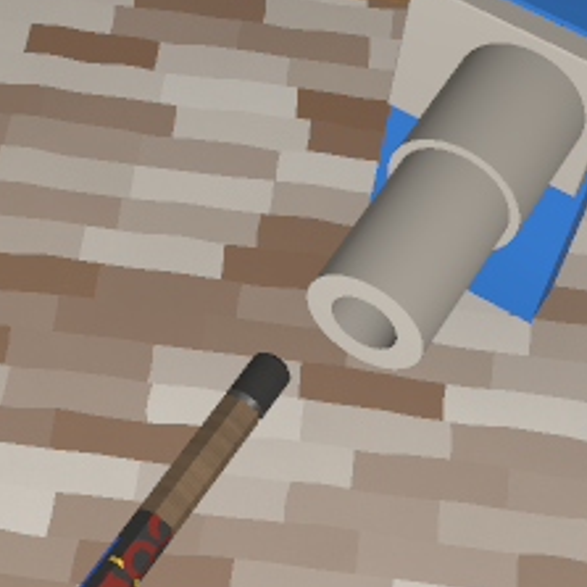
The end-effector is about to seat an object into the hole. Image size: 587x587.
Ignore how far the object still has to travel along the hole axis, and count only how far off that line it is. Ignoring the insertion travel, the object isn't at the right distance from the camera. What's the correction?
Move it farther from the camera.
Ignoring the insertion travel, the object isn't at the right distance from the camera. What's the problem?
It's too close to the camera.
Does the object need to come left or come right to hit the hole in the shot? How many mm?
Right, 8 mm
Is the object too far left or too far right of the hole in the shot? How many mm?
Left, 8 mm
